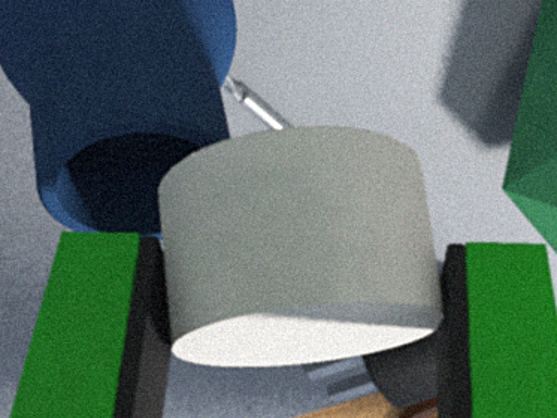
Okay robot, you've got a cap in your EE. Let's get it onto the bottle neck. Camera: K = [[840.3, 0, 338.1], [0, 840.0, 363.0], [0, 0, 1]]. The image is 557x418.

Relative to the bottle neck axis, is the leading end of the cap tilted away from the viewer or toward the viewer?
Toward

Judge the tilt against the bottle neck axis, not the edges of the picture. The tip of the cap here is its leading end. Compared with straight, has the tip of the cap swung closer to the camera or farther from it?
closer

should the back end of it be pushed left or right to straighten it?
right

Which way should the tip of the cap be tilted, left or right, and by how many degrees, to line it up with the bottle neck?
Left, 5.0 degrees

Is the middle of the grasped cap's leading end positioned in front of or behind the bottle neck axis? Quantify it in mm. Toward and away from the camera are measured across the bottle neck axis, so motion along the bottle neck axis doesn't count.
In front, 2.7 mm

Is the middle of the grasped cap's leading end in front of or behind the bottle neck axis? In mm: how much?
In front, 2.7 mm

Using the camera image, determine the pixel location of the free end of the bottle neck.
[140, 188]

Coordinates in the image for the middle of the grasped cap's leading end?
[291, 185]

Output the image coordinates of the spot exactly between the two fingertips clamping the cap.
[304, 267]

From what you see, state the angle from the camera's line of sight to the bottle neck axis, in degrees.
51.8°

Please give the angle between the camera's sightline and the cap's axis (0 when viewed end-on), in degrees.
68.0°

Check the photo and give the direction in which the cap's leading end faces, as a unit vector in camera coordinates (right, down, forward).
[-0.12, -0.98, 0.17]

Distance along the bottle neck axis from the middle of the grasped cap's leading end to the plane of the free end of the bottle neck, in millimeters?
5.0 mm

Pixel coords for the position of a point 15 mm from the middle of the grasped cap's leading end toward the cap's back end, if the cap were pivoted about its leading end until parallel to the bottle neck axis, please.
[322, 309]

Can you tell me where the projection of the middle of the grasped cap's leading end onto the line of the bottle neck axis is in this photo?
[146, 226]

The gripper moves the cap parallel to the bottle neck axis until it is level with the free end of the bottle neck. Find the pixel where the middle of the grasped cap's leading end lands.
[282, 147]
